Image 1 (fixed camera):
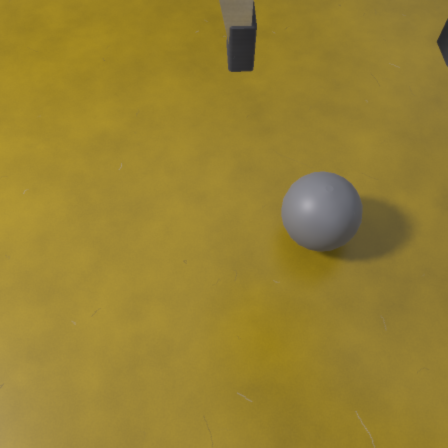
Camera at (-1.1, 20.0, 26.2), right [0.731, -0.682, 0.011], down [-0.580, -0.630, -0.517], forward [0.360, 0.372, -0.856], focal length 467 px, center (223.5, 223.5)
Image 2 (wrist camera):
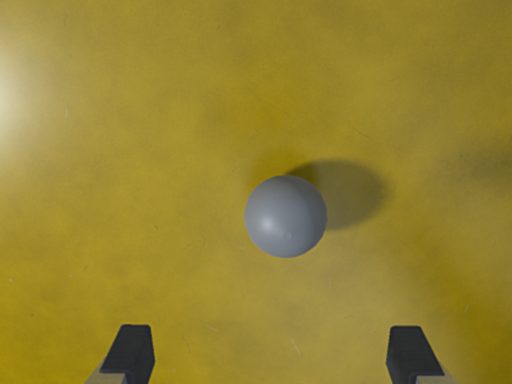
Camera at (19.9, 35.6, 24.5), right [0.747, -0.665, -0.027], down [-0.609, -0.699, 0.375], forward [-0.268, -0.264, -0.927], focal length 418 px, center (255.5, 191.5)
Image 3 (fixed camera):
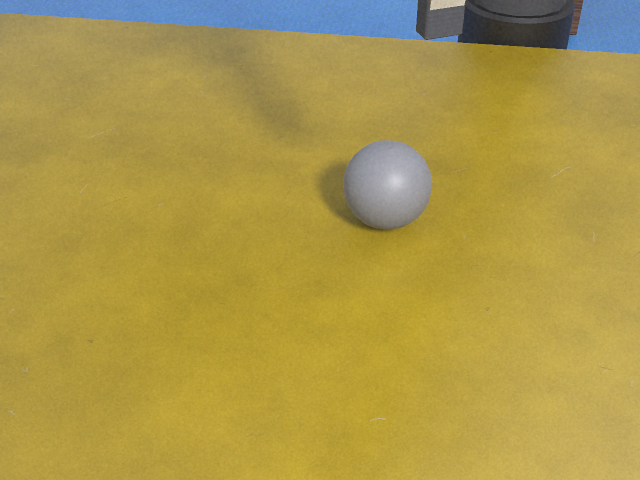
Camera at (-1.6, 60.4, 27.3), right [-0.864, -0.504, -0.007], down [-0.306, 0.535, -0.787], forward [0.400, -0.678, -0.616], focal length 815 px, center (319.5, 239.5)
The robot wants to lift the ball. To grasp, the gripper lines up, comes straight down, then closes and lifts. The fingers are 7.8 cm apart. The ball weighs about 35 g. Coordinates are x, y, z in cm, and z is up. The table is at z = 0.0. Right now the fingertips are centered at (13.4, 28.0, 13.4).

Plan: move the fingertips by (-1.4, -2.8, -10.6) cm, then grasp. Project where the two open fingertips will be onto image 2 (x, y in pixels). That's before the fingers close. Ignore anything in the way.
(216, 258) and (348, 258)

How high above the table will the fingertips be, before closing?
2.9 cm

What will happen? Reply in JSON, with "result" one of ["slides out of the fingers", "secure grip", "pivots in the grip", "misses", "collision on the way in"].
{"result": "slides out of the fingers"}
